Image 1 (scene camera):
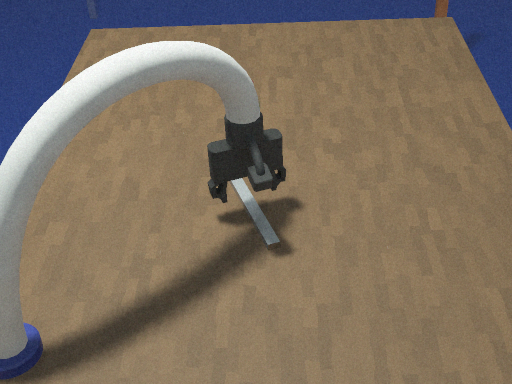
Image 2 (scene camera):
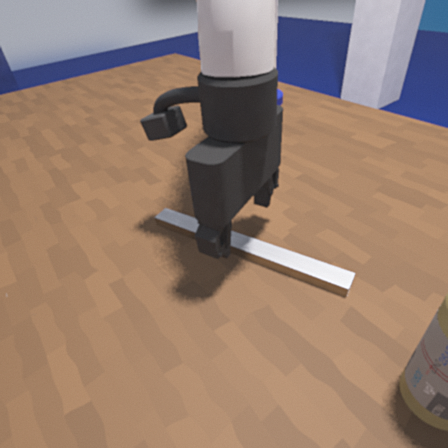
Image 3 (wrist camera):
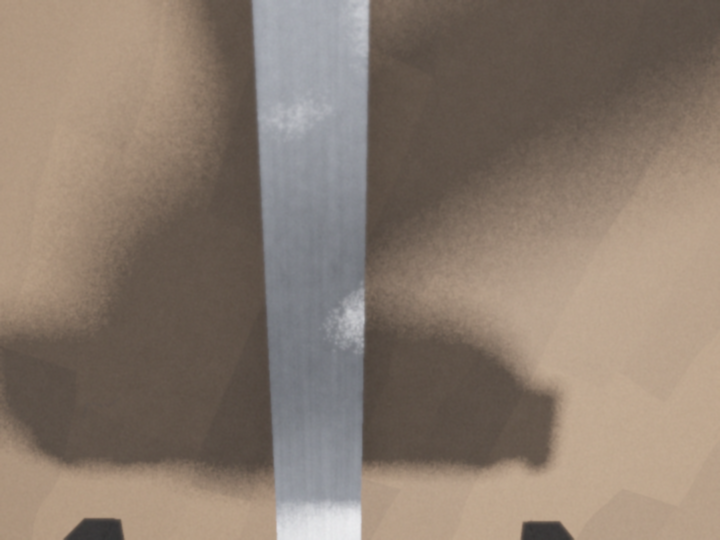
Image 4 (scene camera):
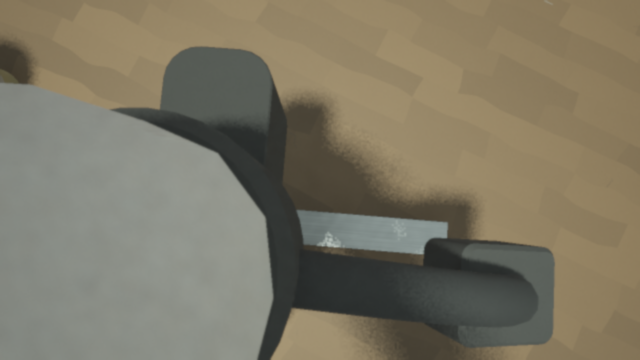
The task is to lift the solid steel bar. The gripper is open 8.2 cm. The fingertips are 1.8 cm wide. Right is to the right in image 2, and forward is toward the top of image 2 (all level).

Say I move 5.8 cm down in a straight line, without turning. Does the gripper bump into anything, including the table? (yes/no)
yes
